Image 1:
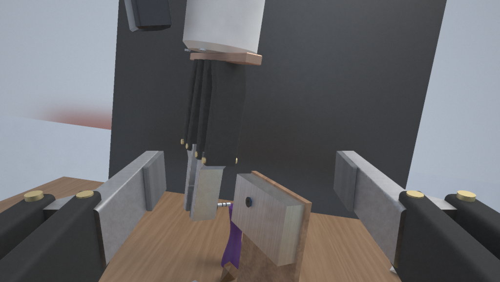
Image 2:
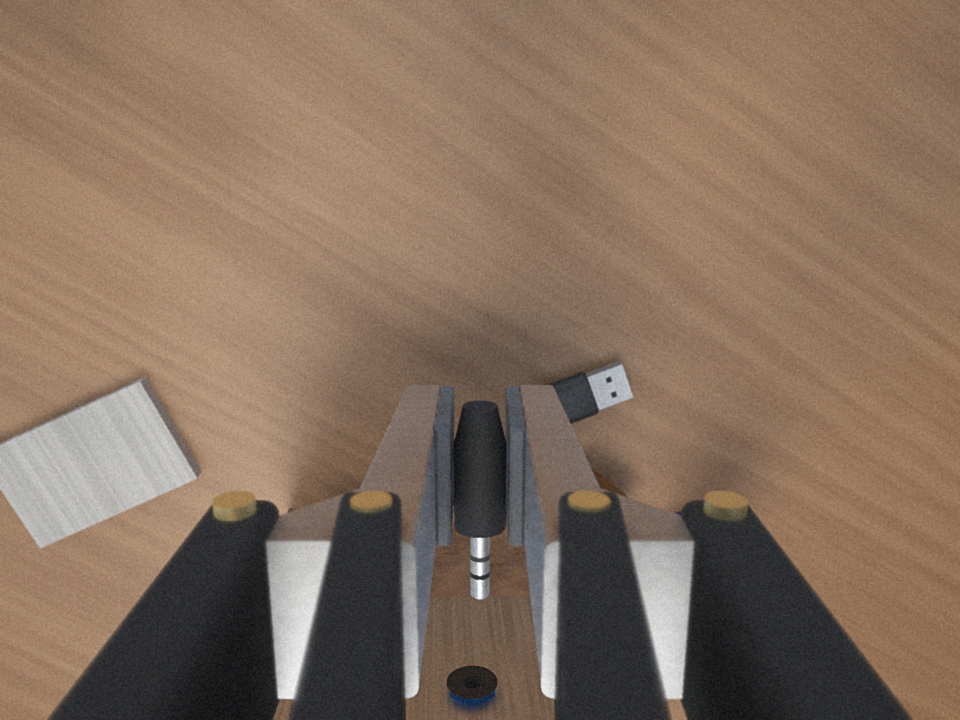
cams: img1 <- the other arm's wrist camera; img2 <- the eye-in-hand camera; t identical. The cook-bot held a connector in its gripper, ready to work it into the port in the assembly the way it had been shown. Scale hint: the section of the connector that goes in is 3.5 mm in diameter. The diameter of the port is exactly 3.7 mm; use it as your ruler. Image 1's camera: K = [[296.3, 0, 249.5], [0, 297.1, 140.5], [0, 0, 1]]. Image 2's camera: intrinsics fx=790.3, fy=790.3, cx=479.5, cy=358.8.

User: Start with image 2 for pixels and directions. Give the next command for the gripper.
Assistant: Move the connector 1.5 mm to the left and 1.4 mm nearer to the camera. Then slide it straight in.
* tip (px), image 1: (230, 204)
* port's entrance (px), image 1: (248, 202)
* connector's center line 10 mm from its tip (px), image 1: (219, 204)
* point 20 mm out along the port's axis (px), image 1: (228, 203)
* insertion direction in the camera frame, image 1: [0.87, 0.04, 0.50]
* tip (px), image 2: (480, 595)
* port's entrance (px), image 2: (472, 681)
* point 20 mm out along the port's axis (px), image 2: (471, 586)
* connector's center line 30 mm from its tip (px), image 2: (480, 441)
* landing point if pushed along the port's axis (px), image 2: (480, 677)
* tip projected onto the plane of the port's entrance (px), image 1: (247, 202)
